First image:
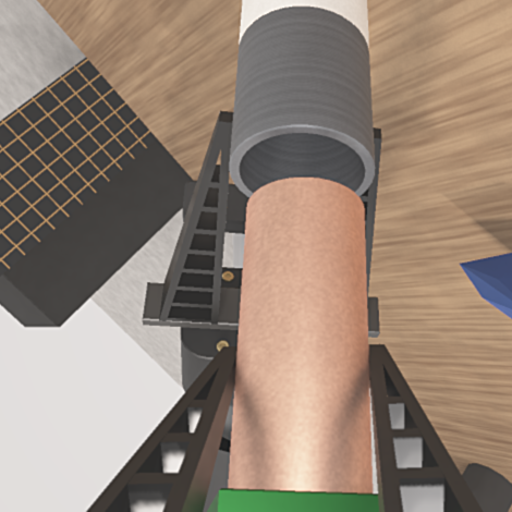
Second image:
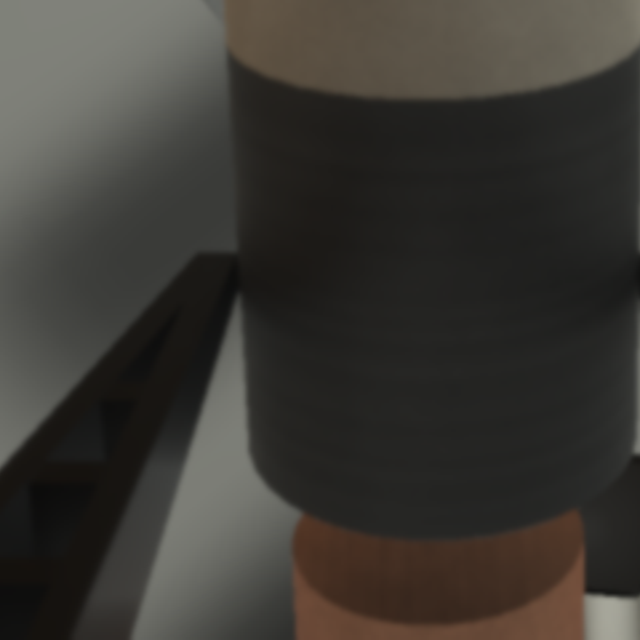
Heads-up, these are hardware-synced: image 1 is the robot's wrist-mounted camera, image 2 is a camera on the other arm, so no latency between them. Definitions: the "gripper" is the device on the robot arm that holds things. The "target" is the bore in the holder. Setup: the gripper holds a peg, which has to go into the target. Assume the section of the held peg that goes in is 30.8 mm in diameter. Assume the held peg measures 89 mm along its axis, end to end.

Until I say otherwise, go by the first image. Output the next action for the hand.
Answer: It's lined up and straight, so push it straight in.
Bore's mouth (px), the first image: (302, 173)
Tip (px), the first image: (305, 211)
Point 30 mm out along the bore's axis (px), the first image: (301, 269)
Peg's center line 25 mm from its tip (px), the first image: (304, 296)
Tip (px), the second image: (438, 534)
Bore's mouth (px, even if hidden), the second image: (443, 429)
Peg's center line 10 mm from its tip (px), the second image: (440, 614)
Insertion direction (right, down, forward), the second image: [0.00, -0.96, -0.29]
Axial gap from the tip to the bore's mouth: 13.3 mm
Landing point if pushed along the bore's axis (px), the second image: (436, 422)
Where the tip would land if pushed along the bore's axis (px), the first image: (306, 170)
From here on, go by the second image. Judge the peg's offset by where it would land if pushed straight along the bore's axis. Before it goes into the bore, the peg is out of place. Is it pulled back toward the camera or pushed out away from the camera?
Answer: Pushed out
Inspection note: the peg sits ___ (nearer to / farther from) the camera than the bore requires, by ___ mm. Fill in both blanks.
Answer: Farther from, 1.4 mm
